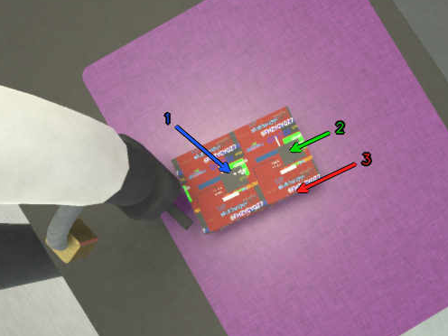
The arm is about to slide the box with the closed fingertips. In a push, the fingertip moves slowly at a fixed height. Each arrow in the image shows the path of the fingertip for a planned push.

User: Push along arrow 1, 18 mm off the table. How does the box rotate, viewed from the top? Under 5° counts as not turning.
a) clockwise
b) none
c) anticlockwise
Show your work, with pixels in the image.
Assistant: The push goes from (176, 127) to (228, 170).
In the image, it goes mostly right.
The center of mass is at (248, 172).
The push's line passes below the center of mass.
Pushing right, below the center of mass, turns it counterclockwise.
Answer: c
